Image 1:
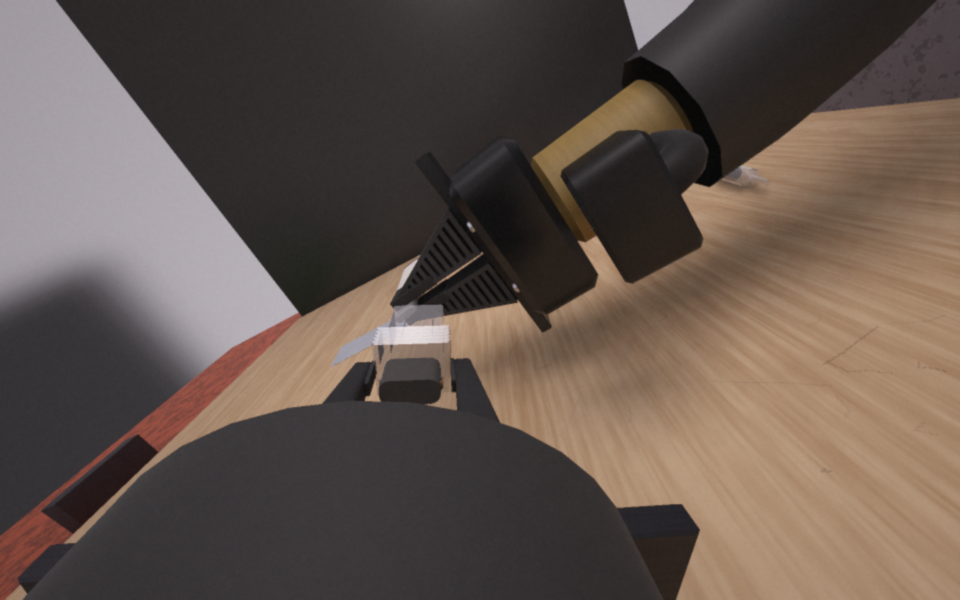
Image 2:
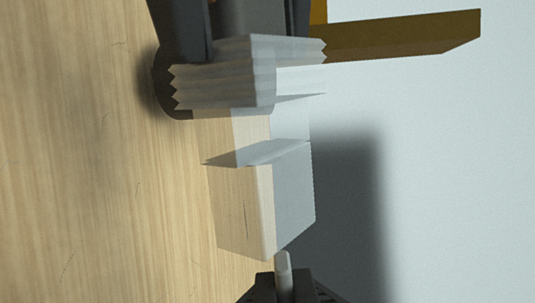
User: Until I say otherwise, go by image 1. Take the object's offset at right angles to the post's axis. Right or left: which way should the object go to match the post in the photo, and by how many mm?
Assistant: Left, 7 mm

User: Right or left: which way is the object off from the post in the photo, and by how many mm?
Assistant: Right, 7 mm

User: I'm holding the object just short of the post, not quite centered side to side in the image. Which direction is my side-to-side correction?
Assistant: Leftward.

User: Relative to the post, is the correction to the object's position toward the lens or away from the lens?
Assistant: Away from the lens

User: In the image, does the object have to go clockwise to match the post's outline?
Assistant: No.

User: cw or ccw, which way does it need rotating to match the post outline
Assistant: ccw
